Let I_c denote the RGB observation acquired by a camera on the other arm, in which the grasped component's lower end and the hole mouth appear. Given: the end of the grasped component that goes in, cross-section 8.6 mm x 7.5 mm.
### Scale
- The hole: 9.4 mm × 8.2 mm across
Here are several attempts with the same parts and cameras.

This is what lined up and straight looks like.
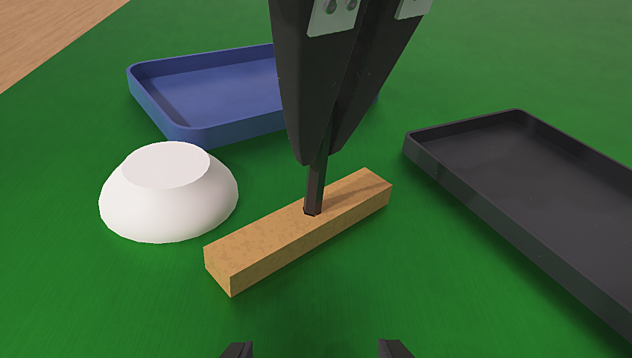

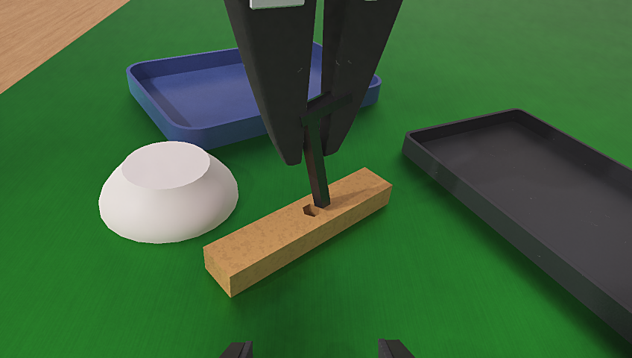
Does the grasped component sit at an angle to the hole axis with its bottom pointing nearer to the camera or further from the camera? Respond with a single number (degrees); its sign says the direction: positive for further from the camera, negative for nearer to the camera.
11.6

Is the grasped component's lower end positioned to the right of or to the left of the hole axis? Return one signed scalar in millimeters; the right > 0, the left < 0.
4.4

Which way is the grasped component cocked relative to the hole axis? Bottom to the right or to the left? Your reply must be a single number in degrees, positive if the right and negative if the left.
11.4

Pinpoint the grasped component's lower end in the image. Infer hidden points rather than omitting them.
[322, 202]

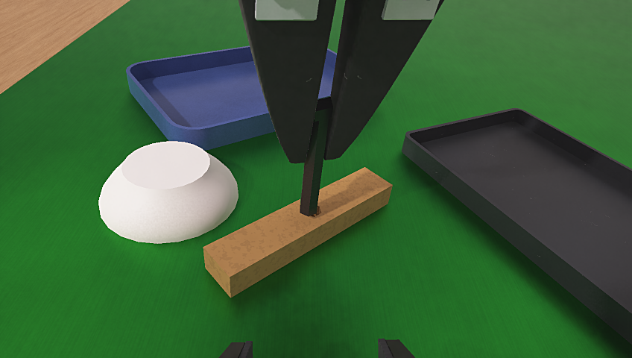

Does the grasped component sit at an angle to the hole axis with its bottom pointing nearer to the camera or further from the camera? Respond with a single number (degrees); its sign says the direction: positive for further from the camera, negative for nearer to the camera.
3.4

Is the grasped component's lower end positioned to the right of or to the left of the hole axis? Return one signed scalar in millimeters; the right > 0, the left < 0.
-1.9

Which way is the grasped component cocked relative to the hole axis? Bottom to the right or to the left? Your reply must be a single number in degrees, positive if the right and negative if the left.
-0.3

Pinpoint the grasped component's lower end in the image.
[307, 210]
